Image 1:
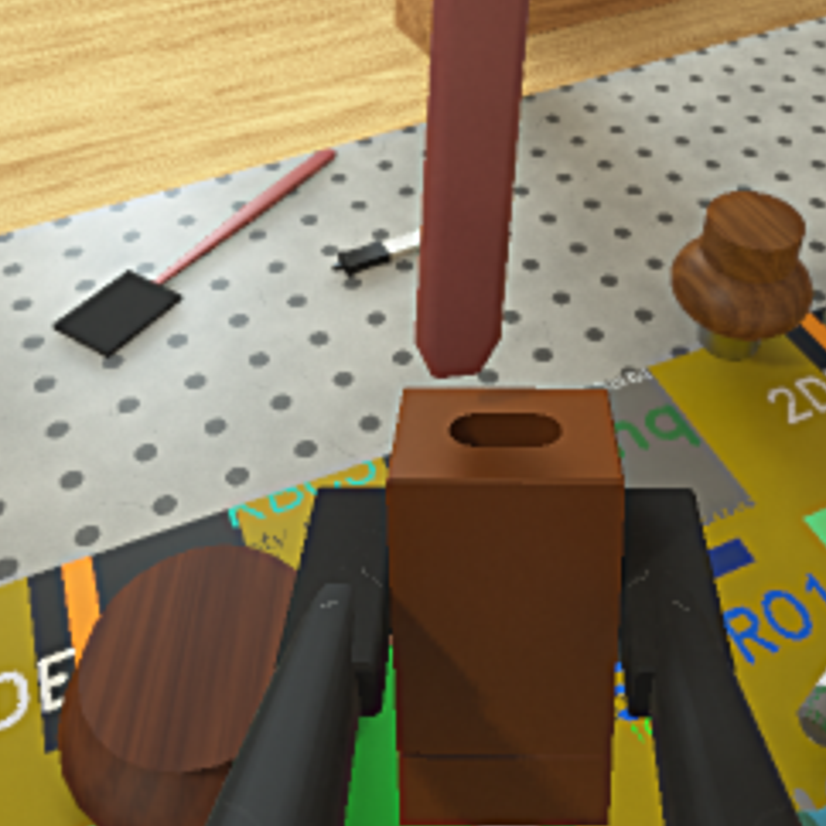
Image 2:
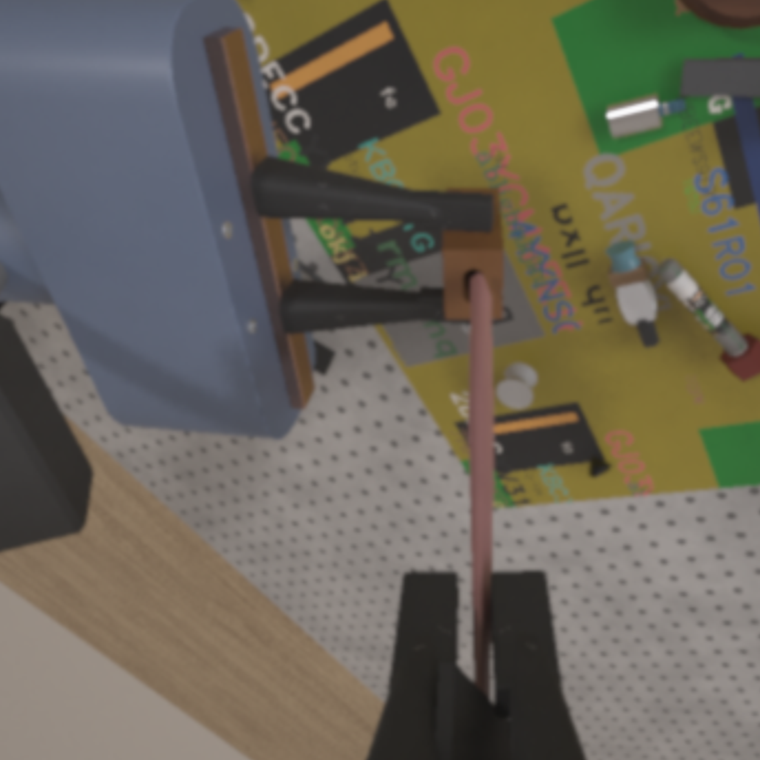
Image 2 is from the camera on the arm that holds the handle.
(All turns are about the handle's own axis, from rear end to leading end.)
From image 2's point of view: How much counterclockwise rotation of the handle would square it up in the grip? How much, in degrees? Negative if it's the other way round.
-20.7
